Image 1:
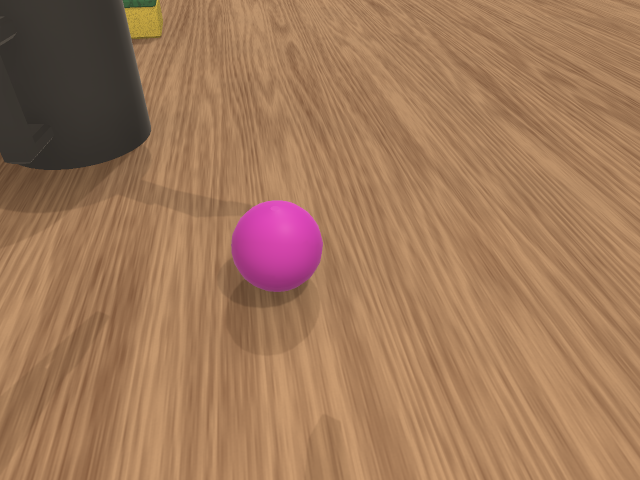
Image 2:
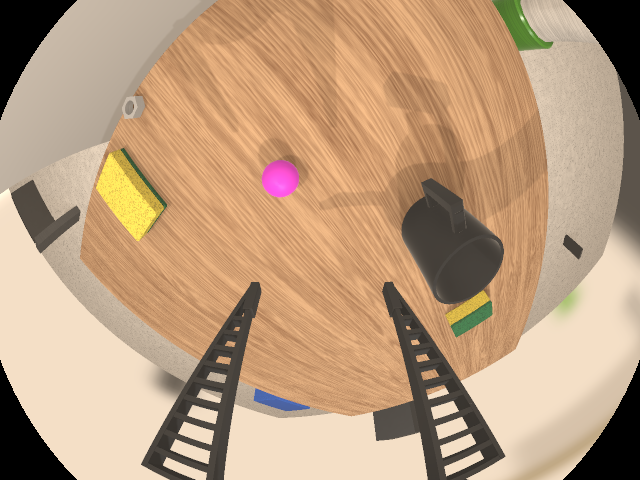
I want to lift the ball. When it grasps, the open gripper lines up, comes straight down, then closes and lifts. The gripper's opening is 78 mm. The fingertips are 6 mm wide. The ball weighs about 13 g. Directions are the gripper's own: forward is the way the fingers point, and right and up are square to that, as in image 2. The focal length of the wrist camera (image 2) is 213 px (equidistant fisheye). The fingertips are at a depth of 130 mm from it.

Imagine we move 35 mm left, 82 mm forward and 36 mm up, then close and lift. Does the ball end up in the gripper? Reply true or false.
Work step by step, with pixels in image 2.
Open fingertips: (239, 190) and (325, 188)
Their height above the table: 28 mm
Way in: clear.
The fingers overlap it by 5 mm from their tips.
They meet a corner or a slope.
That's too steep for friction to hold.
Answer: false

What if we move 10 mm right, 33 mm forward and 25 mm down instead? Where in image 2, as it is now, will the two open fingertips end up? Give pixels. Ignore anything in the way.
(285, 280) and (379, 279)

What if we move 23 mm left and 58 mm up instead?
(204, 201) and (358, 198)

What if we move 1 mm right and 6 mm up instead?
(260, 279) and (386, 279)

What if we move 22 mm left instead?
(229, 285) and (349, 287)

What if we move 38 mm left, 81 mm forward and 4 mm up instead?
(240, 222) and (321, 222)

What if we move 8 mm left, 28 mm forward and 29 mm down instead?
(263, 287) and (358, 288)

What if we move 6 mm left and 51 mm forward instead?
(266, 243) and (361, 243)
